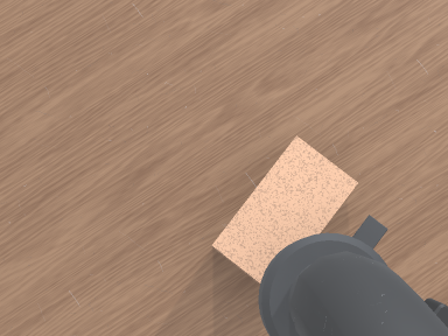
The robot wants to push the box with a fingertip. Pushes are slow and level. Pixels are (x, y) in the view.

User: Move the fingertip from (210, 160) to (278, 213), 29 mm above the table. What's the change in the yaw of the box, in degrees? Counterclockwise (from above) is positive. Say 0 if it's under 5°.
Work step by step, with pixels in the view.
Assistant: In the view, it goes mostly right.
The center of mass is at (282, 216).
The push's line passes through the center of mass.
Pushing right, through the center of mass, slides it with almost no turn.
Answer: 0
